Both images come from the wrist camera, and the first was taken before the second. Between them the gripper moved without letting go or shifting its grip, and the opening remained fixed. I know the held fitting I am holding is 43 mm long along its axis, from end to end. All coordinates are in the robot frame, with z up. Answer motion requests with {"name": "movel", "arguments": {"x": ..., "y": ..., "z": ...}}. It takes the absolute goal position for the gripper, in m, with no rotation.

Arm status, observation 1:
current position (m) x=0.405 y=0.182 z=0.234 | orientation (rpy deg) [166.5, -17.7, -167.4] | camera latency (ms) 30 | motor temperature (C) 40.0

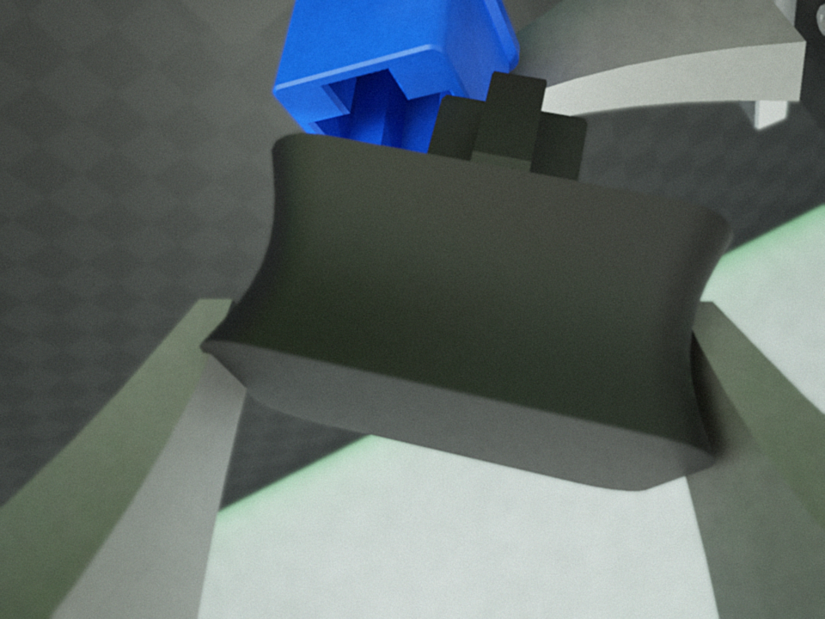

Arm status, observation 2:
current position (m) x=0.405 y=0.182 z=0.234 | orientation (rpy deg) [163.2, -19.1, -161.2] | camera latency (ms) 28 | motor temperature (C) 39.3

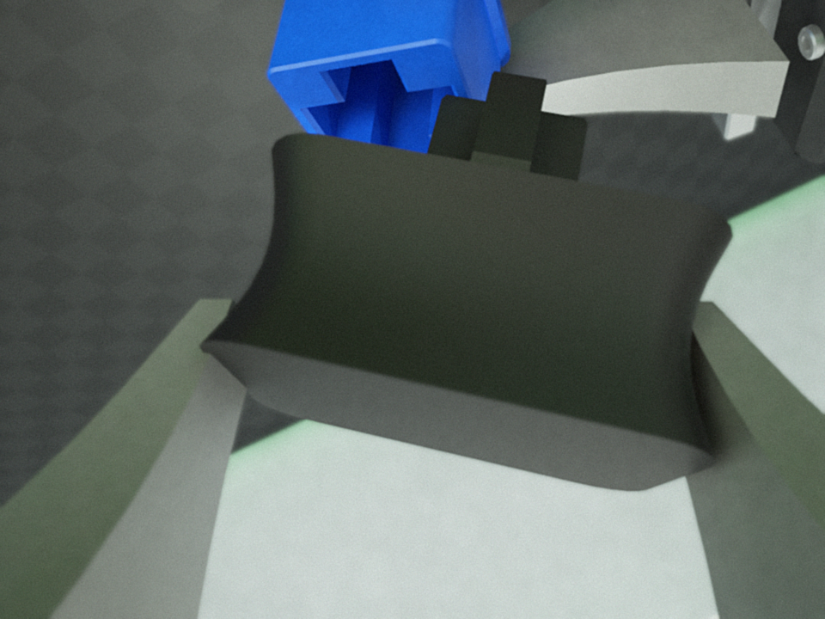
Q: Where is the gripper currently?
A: x=0.405 y=0.182 z=0.234

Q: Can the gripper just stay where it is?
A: {"name": "movel", "arguments": {"x": 0.405, "y": 0.182, "z": 0.234}}
